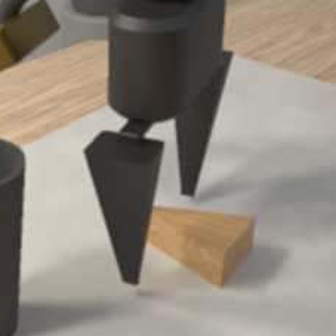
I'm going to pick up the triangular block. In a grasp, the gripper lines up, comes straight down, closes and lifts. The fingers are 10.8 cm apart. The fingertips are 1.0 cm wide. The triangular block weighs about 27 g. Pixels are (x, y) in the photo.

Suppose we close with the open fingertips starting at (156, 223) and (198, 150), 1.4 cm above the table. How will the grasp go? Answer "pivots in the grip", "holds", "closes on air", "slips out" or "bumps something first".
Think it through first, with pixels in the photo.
Way in: a finger hits the triangular block at (163, 212).
Answer: bumps something first
